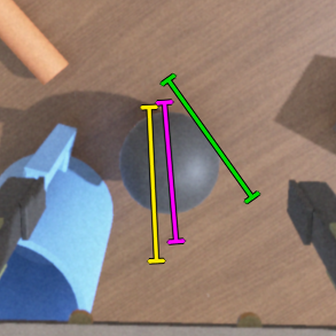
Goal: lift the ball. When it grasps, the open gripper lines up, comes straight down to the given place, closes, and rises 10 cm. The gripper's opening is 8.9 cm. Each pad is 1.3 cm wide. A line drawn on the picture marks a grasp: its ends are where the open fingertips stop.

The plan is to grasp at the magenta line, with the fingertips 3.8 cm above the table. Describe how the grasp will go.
It's held firmly, and lifts cleanly.
